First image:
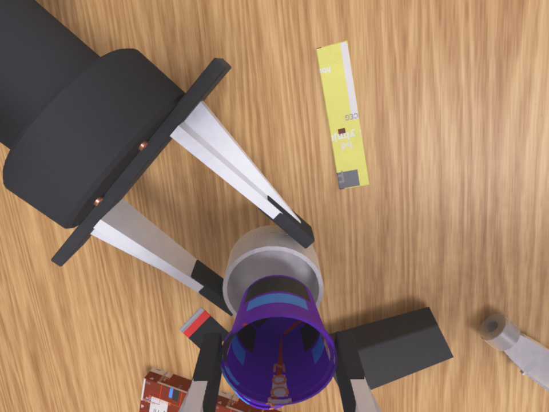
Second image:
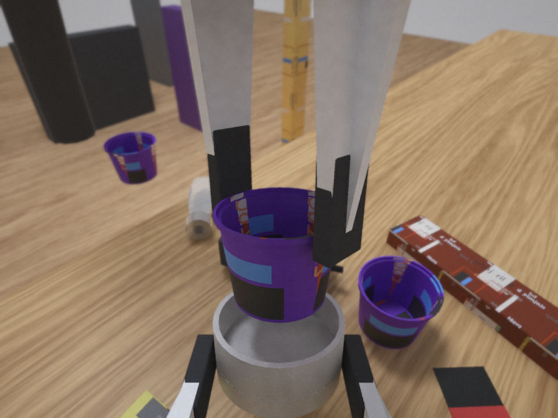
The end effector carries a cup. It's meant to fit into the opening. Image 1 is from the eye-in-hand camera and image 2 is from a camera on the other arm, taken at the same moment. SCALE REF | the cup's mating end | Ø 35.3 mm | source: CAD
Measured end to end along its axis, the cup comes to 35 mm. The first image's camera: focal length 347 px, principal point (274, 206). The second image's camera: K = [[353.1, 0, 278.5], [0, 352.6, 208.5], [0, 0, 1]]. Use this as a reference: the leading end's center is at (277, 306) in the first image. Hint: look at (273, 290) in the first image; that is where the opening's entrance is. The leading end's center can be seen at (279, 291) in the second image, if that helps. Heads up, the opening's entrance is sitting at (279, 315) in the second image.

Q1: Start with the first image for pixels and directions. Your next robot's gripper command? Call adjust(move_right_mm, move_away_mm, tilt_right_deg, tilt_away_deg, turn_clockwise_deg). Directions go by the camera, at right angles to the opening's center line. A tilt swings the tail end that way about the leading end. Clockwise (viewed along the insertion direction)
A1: adjust(-2.3, -2.6, 0, 0, 0)
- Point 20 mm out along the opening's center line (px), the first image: (272, 317)
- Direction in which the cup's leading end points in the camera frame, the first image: [0.00, -0.36, 0.93]
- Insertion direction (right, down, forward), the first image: [0.00, -0.37, 0.93]
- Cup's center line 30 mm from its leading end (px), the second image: (279, 222)
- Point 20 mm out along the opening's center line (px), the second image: (279, 272)
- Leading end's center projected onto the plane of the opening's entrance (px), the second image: (279, 310)
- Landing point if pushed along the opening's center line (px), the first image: (277, 295)
